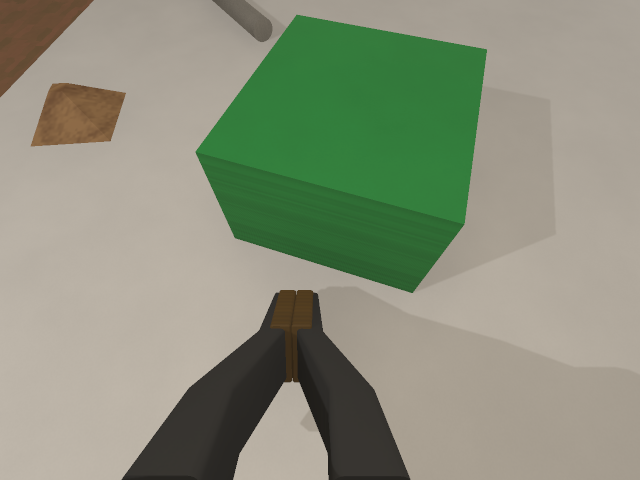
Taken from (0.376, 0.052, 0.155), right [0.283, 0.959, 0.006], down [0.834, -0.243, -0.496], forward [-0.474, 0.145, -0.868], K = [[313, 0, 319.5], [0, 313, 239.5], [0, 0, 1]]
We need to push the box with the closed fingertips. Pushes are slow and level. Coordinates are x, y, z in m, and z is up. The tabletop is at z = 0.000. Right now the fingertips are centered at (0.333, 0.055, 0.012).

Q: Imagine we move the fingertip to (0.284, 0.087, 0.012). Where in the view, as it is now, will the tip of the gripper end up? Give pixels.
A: (332, 215)

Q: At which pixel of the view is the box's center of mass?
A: (352, 149)

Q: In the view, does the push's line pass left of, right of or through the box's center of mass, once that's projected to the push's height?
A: Through it

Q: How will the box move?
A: It slides along with almost no turn.

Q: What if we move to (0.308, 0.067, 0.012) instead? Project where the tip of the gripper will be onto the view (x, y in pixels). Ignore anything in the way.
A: (308, 261)
